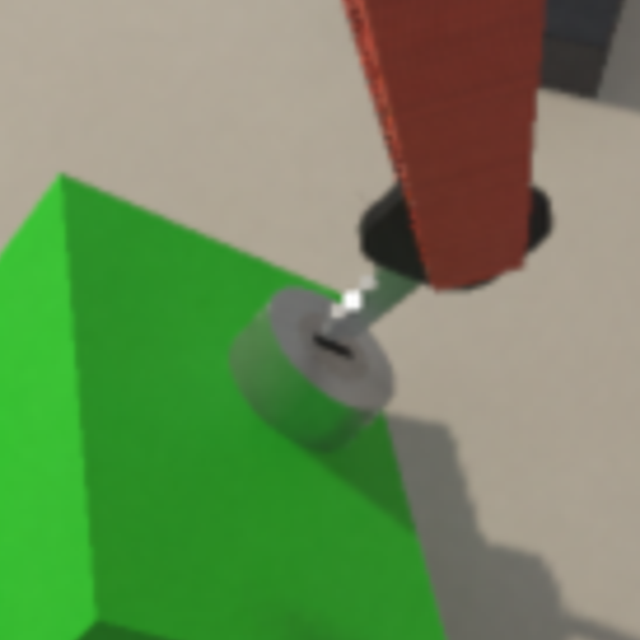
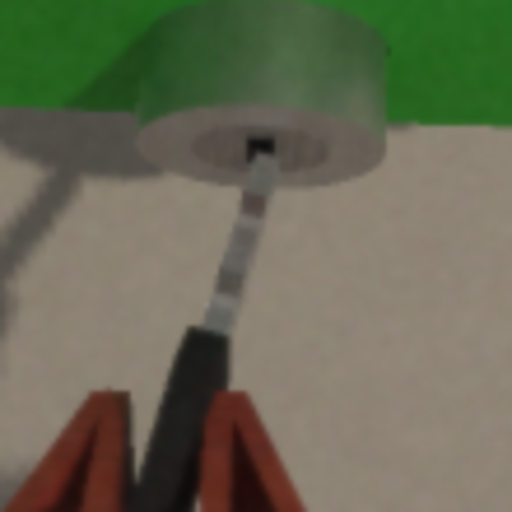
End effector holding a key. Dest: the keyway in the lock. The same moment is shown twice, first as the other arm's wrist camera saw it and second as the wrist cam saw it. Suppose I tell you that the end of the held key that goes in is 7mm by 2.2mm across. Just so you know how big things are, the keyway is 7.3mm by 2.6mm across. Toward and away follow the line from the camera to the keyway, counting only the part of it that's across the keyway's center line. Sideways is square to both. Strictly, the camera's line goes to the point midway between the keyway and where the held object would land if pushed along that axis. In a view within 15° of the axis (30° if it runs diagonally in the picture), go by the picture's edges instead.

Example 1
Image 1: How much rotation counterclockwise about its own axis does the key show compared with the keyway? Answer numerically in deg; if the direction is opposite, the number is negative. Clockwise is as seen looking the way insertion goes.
0.0
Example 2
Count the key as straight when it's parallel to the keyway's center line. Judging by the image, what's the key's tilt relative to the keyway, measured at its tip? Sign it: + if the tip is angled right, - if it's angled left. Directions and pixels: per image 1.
-5.7°
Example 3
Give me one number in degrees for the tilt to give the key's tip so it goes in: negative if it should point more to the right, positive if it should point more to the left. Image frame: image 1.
-5.7°
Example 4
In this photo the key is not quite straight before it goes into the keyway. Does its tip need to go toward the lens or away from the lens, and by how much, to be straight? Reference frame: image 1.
Toward the lens, 11.9°
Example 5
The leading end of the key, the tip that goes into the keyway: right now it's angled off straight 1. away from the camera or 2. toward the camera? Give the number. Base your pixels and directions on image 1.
1
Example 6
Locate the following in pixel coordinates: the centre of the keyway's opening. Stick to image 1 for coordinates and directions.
(333, 346)
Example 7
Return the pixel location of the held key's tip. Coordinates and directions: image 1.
(327, 331)
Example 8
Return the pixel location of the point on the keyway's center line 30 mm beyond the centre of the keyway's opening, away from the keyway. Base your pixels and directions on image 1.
(463, 209)
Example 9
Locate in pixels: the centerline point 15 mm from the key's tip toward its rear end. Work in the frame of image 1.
(389, 280)
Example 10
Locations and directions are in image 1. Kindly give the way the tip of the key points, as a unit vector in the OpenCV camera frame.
[-0.56, 0.49, 0.66]
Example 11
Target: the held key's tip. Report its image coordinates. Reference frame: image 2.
(268, 159)
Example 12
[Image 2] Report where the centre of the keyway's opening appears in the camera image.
(260, 150)
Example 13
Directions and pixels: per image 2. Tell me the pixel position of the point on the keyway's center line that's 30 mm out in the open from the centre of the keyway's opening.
(245, 473)
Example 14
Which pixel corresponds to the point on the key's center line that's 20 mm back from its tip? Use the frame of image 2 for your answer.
(207, 365)
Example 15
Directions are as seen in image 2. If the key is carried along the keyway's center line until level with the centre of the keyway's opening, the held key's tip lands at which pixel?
(269, 143)
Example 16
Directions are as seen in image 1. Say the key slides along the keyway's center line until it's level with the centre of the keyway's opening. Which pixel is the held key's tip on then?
(321, 338)
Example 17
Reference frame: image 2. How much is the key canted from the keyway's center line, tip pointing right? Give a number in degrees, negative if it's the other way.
+12.9
